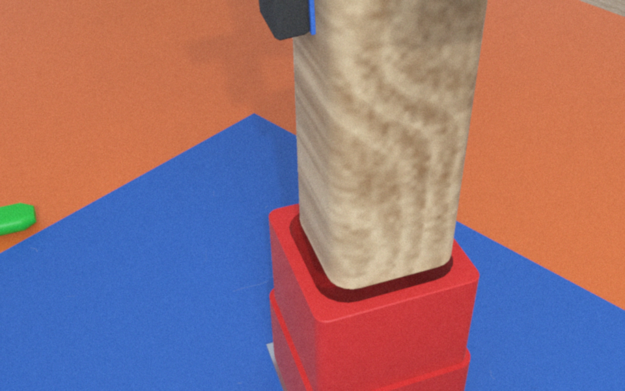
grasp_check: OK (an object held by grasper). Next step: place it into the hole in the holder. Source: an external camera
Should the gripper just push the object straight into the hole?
Yes. It's lined up and straight, so guide it straight in.

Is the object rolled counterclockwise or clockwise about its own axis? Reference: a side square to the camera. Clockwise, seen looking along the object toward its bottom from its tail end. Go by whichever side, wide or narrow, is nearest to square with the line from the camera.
counterclockwise

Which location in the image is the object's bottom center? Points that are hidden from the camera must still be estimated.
(373, 234)

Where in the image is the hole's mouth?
(368, 242)

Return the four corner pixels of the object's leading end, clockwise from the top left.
(293, 210), (404, 184), (460, 260), (336, 294)

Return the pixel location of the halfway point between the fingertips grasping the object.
(383, 1)

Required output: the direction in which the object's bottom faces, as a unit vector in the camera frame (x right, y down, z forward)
[0.02, 0.78, 0.63]

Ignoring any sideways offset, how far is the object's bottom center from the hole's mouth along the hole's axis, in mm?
5.3 mm

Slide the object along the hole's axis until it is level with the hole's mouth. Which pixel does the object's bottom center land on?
(372, 246)
